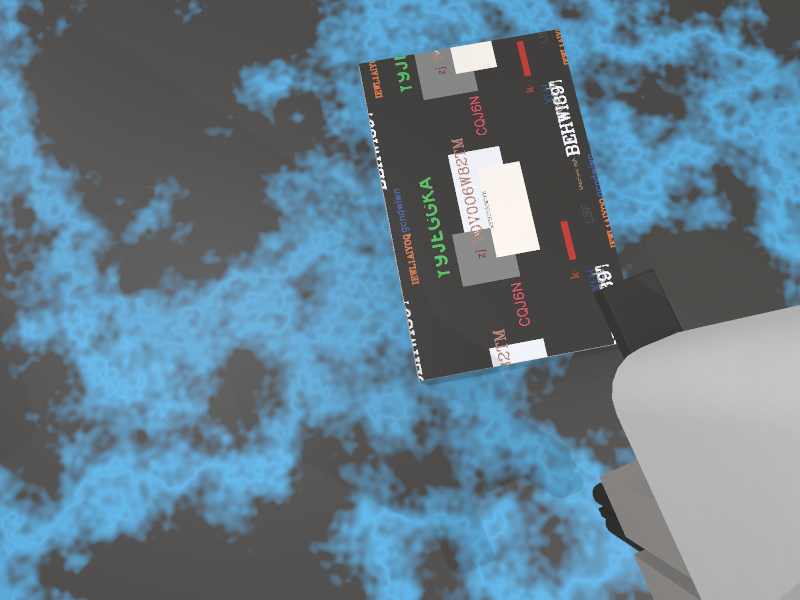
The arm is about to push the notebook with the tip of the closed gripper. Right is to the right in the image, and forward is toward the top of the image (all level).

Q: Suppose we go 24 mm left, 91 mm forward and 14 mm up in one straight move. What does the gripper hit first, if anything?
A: Nothing
